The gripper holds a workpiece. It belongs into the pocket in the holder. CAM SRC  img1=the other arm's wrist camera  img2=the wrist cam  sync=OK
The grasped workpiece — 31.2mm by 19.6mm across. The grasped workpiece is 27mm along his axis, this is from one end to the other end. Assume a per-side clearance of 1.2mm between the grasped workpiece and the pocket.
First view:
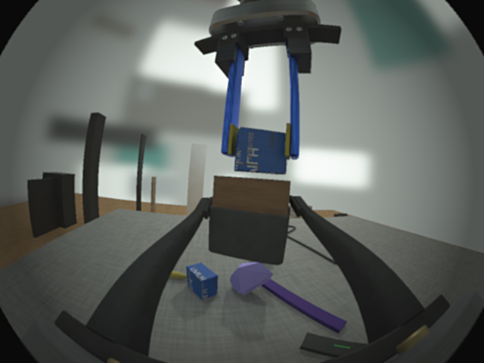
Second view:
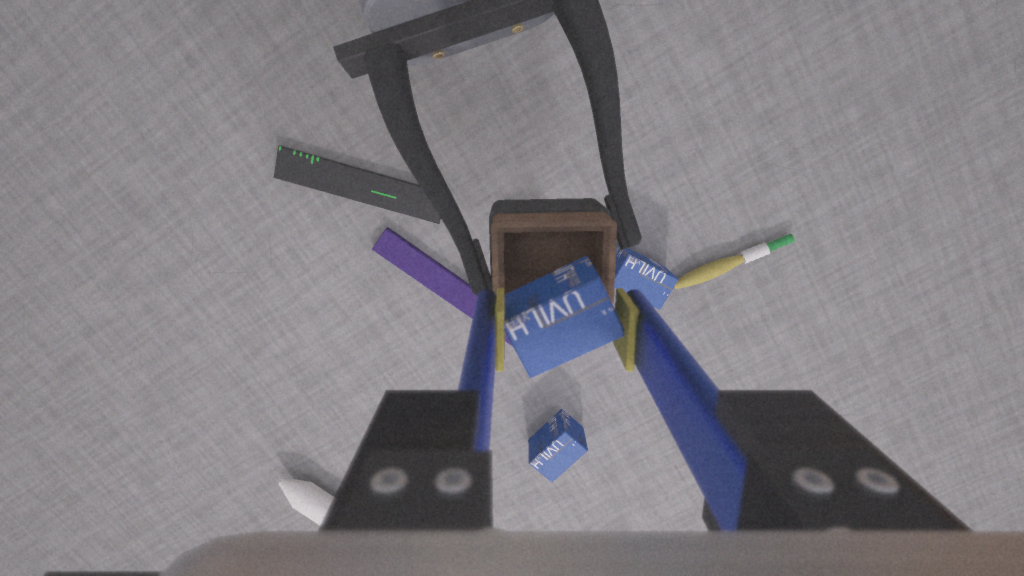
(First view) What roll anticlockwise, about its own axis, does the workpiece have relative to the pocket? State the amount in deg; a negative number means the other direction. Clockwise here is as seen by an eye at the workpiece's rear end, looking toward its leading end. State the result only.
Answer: 25
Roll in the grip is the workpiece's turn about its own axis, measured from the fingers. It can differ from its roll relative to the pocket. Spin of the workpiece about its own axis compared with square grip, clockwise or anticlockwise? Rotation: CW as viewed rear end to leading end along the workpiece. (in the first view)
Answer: anticlockwise
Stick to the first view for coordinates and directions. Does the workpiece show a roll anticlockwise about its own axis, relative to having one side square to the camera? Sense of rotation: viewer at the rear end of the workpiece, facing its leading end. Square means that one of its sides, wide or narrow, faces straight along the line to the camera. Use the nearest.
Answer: yes
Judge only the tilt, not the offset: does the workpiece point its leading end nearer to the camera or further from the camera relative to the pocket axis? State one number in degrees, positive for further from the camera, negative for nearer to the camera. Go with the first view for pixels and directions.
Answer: 0
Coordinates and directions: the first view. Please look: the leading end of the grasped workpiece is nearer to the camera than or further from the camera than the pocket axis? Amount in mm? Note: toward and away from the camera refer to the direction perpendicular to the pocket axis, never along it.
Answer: 11.4 mm further
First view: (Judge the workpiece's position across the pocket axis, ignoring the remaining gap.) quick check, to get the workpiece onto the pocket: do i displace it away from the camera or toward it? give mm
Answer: toward the camera, 11.4 mm
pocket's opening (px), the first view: [255, 178]
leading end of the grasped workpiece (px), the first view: [258, 172]
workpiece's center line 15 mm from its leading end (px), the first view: [260, 150]
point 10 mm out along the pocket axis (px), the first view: [256, 161]
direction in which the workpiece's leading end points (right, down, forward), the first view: [-0.07, 1.00, 0.03]
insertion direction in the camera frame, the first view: [-0.07, 1.00, 0.03]
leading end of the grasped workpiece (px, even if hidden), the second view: [556, 300]
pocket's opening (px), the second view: [553, 264]
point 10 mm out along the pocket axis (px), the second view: [556, 272]
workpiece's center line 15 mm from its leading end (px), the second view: [560, 315]
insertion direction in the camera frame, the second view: [0.00, -0.29, 0.96]
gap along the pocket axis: 3.6 mm
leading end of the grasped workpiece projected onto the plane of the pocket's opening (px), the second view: [555, 297]
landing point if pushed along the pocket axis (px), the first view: [258, 178]
